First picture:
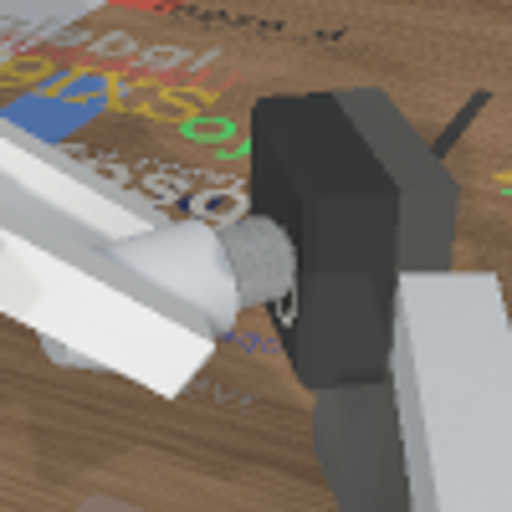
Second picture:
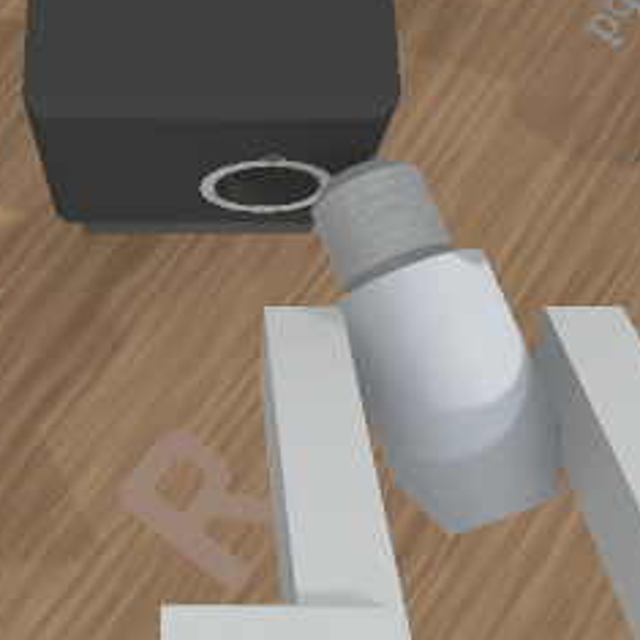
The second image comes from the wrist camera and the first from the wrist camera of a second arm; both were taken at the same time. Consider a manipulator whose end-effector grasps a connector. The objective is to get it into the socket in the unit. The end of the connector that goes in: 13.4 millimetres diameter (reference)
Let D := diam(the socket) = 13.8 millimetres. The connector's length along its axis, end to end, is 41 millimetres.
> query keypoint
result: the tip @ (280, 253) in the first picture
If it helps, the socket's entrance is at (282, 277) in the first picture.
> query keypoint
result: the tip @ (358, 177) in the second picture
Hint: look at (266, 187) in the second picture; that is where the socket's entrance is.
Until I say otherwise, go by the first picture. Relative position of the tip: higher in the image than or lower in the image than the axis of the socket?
higher
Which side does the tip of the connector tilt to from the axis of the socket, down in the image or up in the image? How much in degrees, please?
10.6° up
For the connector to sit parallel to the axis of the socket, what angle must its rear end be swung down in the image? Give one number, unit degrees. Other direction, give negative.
-10.6
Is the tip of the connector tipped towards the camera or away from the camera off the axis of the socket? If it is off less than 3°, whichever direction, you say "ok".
away
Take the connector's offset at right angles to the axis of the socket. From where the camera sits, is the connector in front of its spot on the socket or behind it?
in front
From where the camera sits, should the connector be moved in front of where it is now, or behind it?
behind
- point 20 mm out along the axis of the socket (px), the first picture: (168, 288)
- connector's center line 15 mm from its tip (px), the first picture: (200, 277)
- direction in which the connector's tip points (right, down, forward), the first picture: [0.85, -0.24, 0.46]
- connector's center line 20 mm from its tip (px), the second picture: (425, 333)
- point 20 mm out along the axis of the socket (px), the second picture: (271, 339)
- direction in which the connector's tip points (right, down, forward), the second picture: [-0.33, -0.90, 0.29]
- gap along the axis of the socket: 3 mm
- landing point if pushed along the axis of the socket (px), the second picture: (356, 153)
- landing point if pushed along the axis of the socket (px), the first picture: (299, 251)
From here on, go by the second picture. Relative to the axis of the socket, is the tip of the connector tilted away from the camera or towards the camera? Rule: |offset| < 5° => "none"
none
